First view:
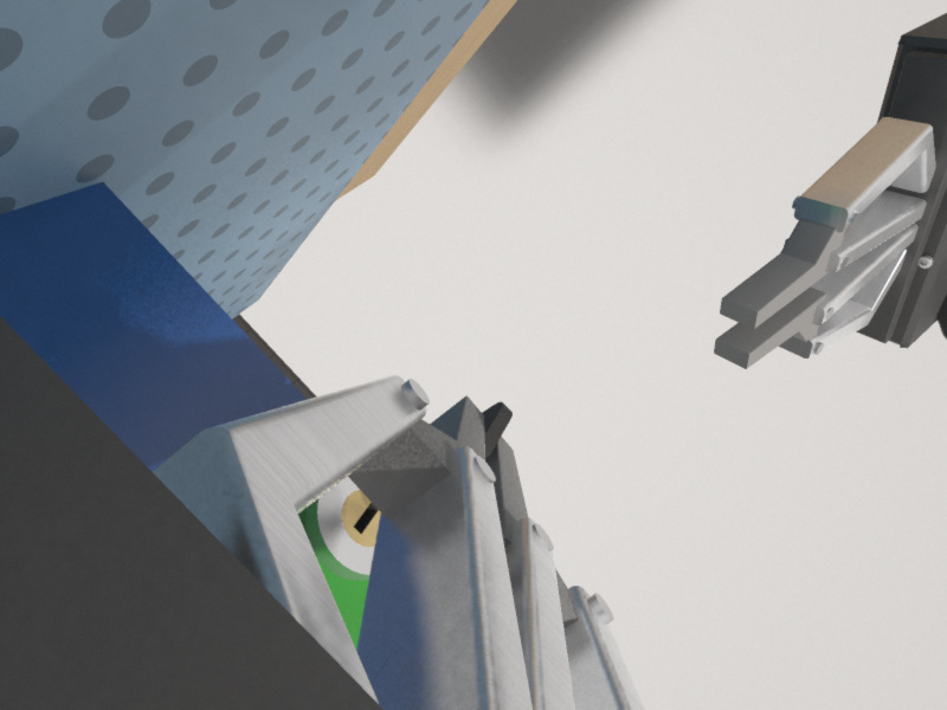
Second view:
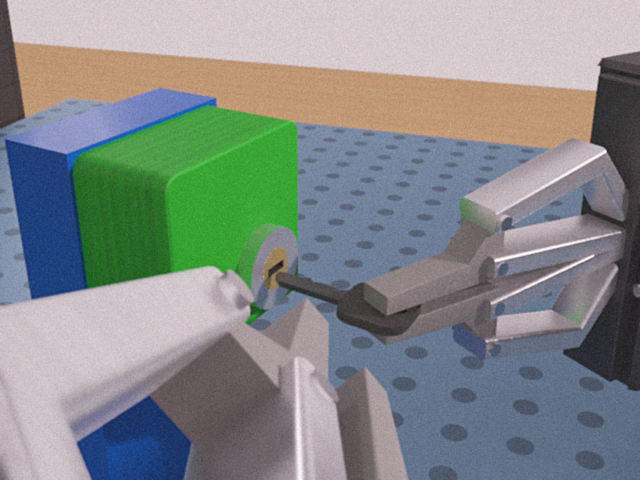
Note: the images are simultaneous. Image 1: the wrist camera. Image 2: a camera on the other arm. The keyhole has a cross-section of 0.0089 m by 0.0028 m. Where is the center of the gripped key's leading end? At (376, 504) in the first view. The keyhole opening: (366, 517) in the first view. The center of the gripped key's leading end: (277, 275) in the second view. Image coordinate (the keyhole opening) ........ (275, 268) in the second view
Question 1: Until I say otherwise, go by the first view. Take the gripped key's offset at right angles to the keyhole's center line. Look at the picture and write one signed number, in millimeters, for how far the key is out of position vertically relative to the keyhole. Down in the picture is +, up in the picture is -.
-1.6 mm
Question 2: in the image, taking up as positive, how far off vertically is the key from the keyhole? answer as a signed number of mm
+1.6 mm
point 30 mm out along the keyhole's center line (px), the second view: (359, 292)
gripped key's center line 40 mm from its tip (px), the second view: (394, 313)
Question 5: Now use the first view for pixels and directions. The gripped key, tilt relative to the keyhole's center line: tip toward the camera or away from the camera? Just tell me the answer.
away
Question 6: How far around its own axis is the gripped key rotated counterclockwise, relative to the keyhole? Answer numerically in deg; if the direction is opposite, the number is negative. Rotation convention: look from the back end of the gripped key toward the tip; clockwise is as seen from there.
0
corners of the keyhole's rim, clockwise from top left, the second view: (267, 270), (283, 259), (283, 266), (267, 278)
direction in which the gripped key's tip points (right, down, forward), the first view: [-0.62, 0.49, 0.62]
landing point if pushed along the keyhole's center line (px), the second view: (270, 273)
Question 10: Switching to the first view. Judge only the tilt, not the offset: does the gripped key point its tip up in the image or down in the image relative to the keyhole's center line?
down
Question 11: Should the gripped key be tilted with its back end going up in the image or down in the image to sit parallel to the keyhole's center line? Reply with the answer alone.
down
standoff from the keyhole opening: 2.5 mm
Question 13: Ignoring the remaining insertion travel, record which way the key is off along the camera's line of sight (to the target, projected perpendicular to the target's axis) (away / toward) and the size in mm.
Away, 2.3 mm
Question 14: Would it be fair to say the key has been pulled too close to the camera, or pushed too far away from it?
pushed
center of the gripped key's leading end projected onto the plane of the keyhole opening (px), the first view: (370, 508)
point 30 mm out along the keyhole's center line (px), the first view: (445, 475)
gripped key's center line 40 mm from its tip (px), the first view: (478, 440)
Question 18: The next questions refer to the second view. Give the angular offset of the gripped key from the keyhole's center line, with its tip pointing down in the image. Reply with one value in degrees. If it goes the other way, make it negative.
-1
